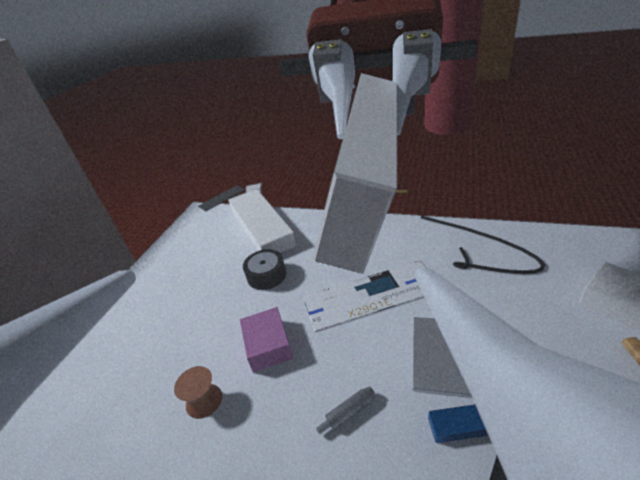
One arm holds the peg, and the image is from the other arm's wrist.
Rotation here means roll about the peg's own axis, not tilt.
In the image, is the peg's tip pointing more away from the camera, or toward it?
toward
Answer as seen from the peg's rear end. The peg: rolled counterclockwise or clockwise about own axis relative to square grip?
counterclockwise
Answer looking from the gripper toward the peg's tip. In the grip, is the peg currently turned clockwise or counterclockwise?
counterclockwise
